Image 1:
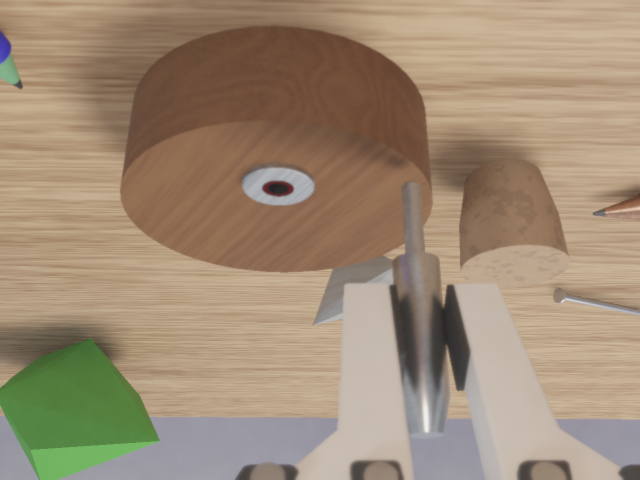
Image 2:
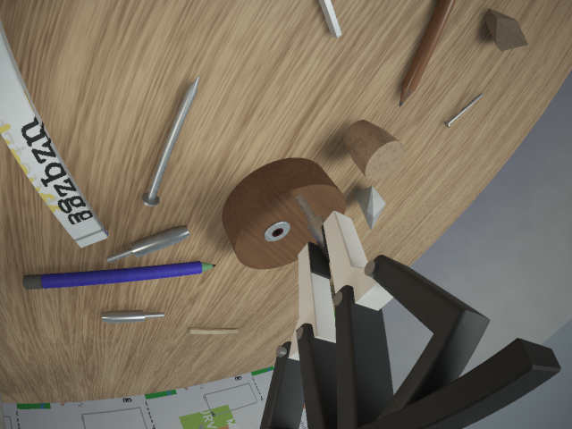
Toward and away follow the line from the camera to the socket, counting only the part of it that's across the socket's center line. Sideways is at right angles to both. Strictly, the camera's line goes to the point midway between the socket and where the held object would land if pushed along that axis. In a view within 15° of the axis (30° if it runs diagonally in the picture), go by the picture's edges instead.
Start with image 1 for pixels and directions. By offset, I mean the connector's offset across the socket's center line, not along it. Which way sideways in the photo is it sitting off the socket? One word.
right
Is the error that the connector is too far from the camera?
No
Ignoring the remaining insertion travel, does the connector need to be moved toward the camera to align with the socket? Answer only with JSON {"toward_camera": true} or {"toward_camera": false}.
{"toward_camera": false}
